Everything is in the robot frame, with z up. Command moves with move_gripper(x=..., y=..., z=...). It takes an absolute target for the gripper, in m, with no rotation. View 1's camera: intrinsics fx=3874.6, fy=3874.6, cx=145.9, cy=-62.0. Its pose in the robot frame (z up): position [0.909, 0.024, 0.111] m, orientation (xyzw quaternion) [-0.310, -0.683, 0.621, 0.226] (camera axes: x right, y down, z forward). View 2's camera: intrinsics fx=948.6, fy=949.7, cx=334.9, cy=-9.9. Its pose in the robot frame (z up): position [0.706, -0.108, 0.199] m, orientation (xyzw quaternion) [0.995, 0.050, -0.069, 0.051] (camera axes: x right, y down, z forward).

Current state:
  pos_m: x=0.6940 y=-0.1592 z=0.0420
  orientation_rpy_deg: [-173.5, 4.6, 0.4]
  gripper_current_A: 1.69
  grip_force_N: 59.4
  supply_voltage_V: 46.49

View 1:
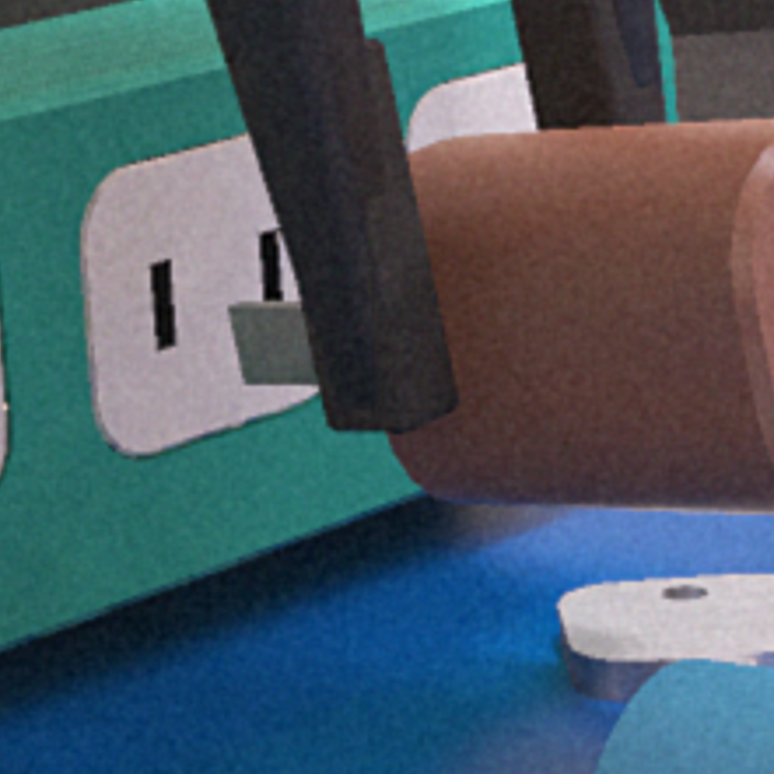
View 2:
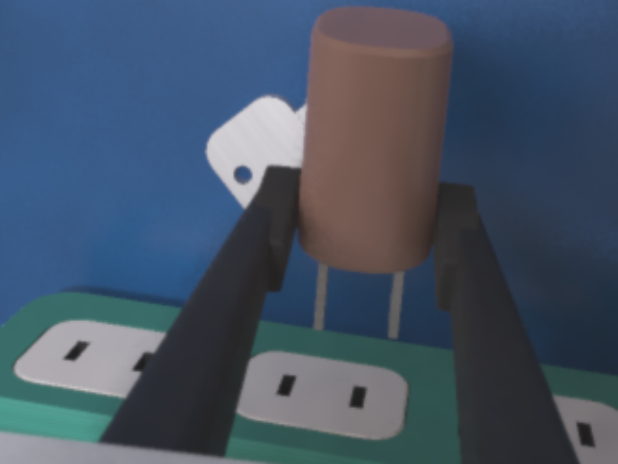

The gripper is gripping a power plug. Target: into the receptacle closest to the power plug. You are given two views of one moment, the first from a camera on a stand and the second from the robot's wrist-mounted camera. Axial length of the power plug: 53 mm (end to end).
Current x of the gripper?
0.6940 m
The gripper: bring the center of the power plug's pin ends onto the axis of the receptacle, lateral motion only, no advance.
move_gripper(x=0.6892, y=-0.1592, z=0.0422)
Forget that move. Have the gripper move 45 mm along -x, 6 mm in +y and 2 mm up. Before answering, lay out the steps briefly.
Now at x=0.6940 y=-0.1592 z=0.0420
Move by x=-0.0450 y=0.0060 z=0.0020
x: 0.6940 - 0.0450 = 0.6490
y: -0.1592 + 0.0060 = -0.1532
z: 0.0420 + 0.0020 = 0.0440
Final answer: move_gripper(x=0.6490, y=-0.1532, z=0.0440)
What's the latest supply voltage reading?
46.49 V
